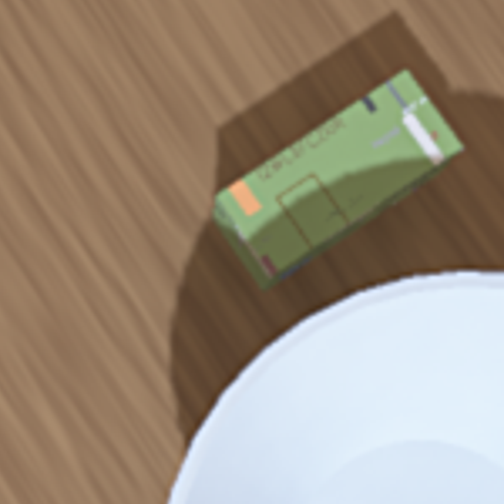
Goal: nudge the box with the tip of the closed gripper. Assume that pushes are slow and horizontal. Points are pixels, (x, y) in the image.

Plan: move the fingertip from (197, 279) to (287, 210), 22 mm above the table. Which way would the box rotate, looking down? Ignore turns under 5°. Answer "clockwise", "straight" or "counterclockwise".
straight
